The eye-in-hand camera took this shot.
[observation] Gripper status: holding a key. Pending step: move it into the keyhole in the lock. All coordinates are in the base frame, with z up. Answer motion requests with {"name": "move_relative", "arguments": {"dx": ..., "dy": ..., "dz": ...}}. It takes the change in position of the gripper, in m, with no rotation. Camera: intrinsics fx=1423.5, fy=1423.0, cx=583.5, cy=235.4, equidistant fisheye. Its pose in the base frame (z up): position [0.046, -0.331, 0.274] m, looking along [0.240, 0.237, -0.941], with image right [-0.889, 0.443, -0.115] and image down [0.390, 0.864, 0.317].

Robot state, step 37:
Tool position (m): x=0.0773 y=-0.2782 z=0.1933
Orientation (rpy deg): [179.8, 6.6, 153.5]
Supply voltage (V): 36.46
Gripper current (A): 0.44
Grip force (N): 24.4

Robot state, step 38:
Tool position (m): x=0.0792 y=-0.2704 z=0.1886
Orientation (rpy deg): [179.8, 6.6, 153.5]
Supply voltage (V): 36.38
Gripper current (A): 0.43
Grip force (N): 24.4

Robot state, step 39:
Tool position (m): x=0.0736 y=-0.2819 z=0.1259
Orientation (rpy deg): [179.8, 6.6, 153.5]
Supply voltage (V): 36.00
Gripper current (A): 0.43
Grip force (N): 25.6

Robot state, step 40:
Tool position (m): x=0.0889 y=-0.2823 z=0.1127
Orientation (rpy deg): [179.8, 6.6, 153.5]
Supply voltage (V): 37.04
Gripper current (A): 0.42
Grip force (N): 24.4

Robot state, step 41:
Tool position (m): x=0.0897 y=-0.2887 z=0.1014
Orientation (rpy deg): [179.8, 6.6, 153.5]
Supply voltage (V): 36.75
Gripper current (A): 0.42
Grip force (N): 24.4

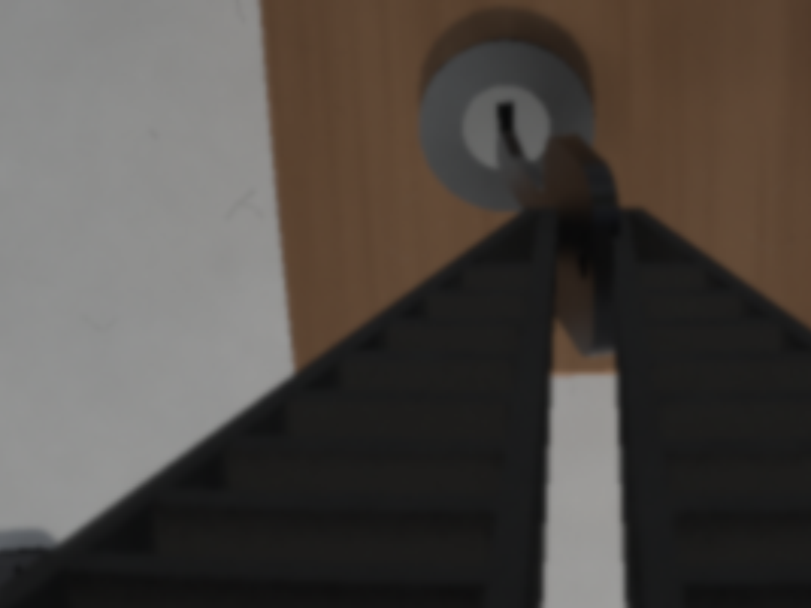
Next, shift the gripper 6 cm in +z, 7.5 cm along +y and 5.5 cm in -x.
{"name": "move_relative", "arguments": {"dx": -0.0550, "dy": 0.0750, "dz": 0.0600}}
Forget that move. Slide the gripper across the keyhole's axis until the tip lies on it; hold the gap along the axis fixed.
{"name": "move_relative", "arguments": {"dx": -0.0003, "dy": -0.0006, "dz": 0.0000}}
